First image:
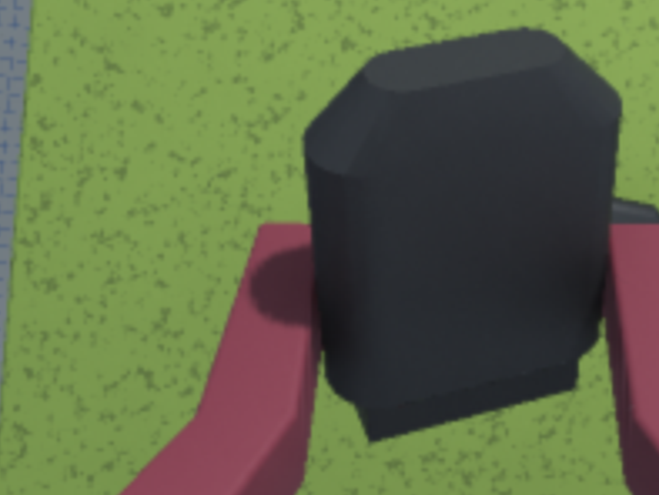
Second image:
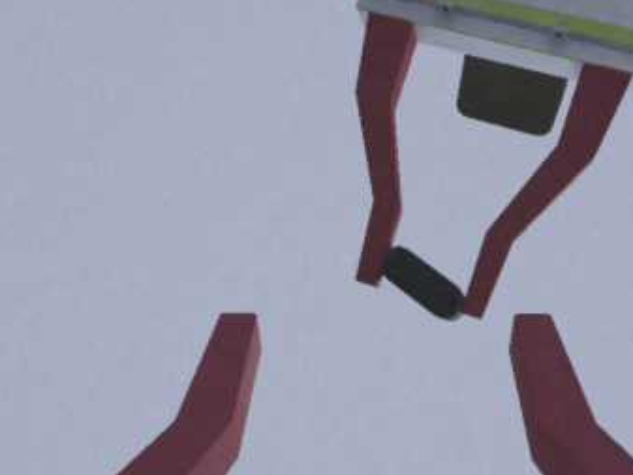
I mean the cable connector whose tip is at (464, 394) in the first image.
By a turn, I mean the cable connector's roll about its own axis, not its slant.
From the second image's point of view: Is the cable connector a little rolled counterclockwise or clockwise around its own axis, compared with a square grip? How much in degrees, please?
Clockwise, 20°

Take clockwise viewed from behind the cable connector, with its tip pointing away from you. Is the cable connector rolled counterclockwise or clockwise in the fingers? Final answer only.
Counterclockwise

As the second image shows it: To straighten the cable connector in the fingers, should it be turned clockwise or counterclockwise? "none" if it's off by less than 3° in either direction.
Counterclockwise

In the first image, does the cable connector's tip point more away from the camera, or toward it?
Away

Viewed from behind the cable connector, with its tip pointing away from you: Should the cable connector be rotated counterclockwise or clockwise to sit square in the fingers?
Clockwise
